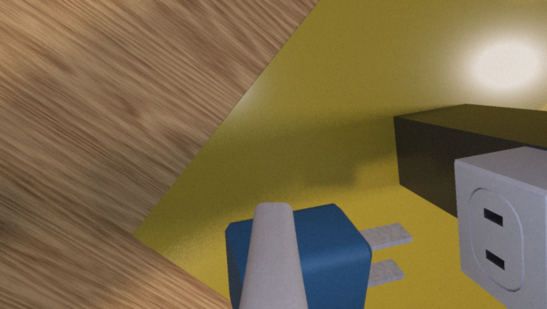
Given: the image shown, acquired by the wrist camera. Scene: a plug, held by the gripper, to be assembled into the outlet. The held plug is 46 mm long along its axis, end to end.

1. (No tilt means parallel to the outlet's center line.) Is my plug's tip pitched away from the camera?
Yes.
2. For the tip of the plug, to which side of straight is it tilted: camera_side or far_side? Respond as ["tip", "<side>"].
["tip", "far_side"]
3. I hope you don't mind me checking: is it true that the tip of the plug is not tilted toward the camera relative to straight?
Yes
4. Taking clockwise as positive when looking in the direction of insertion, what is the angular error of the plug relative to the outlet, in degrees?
18°
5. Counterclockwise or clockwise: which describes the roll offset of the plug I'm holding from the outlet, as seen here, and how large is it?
Clockwise, 18°.
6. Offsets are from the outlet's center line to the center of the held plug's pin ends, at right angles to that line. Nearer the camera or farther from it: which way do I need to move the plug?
Farther from it.
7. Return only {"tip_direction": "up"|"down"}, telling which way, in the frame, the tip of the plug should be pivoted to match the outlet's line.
{"tip_direction": "down"}
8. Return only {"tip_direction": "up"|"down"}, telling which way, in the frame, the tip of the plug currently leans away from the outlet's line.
{"tip_direction": "up"}
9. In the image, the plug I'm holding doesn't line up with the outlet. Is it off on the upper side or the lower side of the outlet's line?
upper
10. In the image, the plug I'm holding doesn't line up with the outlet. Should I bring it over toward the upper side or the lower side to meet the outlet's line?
lower
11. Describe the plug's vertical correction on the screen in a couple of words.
Move it down
